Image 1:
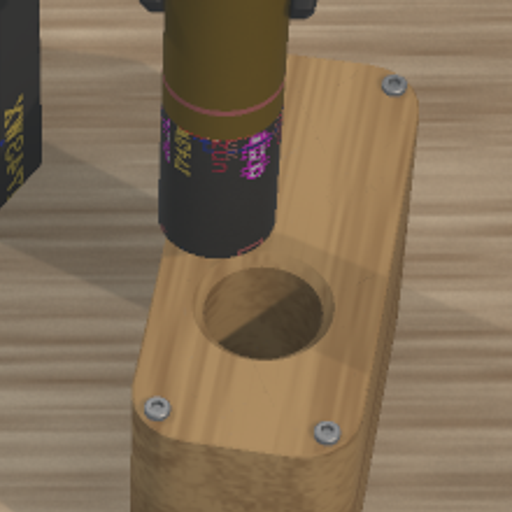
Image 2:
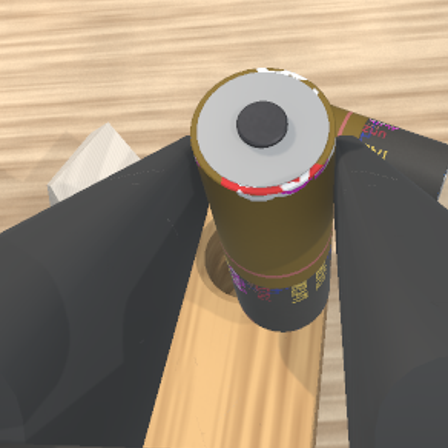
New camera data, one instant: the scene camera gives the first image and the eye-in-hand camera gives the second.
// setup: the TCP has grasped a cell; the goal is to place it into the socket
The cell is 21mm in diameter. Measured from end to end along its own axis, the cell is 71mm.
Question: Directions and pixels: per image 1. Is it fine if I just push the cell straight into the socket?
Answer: No. Shift the cell 9.1 mm to the right and 11.7 mm nearer to the camera. Then push it straight in.
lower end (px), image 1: [216, 216]
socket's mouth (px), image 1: [263, 305]
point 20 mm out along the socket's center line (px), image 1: [267, 231]
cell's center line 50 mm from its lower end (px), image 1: [227, 10]
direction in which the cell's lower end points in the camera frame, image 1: [0.03, 0.59, 0.81]
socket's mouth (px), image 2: [246, 252]
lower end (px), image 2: [282, 284]
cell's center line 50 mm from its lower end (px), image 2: [270, 187]
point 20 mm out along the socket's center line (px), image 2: [240, 217]
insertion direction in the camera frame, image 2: [0.07, 0.58, 0.81]
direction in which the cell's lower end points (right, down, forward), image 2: [0.07, 0.55, 0.83]
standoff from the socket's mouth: 10.0 mm
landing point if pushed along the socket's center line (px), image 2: [284, 299]
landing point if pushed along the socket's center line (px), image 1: [215, 253]
